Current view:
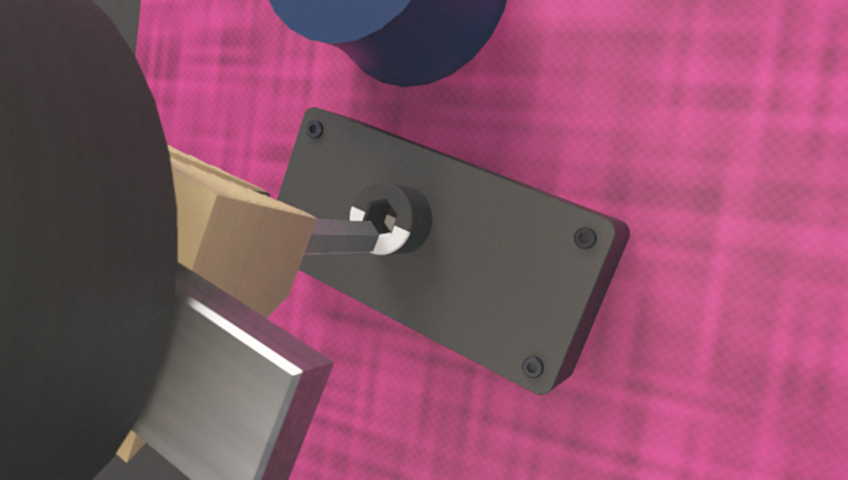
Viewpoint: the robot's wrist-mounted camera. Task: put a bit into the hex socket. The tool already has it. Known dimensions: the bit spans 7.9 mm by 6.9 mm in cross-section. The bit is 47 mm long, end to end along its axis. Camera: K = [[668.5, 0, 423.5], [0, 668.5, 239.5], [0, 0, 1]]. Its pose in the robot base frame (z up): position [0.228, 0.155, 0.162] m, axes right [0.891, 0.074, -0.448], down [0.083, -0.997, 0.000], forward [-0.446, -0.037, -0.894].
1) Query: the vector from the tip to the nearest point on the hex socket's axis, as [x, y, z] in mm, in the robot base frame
[1.8, 4.5, 0.0]
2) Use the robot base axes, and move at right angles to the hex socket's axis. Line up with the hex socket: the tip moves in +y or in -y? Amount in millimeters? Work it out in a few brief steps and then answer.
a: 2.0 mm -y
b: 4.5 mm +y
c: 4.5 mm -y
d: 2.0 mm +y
Move down in the image ≈ -4.4 mm, along [0.05, -1.00, 0.00]
Move away from the camera ≈ -2.1 mm, along [-1.00, -0.05, 0.00]
y: -4.4 × -1.0 + -2.1 × -0.05 = 4.5 mm
So: b
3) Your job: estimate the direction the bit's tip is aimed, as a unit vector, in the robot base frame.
[0.00, 0.00, -1.00]
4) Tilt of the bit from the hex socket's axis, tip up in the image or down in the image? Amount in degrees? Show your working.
Tip at [365, 237]
10 mm back along its center line: [341, 237]
If it were straight, that would be at [341, 237]
The difference has a component of 0.0 px up in the image
At about 4.65 px/mm, that's 0.0 / 4.65 = 0.0 mm
Its back end leans asin(0.0 / 10) = 0° that way
So: 0°
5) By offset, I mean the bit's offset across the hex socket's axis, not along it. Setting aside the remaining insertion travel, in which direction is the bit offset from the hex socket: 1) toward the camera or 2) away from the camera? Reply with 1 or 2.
2
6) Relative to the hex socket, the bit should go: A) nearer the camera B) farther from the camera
A
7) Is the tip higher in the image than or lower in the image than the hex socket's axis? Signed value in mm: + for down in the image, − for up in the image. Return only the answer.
4.4
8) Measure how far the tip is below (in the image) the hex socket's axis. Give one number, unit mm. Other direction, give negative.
4.4
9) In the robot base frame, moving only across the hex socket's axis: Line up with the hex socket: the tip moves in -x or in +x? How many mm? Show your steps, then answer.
Move down in the image ≈ -4.4 mm, along [0.05, -1.00, 0.00]
Move away from the camera ≈ -2.1 mm, along [-1.00, -0.05, 0.00]
x: -4.4 × 0.05 + -2.1 × -1.0 = 1.9 mm
So: +x, 1.9 mm
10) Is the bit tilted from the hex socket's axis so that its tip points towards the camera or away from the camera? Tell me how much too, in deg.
0°
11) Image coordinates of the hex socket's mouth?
[379, 218]
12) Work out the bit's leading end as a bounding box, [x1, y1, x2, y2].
[353, 223, 377, 250]
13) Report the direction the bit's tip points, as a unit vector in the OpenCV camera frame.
[0.45, 0.00, 0.89]
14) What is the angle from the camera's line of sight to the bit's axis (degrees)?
32°
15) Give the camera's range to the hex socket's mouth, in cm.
15.4 cm
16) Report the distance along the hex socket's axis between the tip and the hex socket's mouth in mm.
2.5 mm
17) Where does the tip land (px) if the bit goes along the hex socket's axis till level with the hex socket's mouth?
[371, 237]
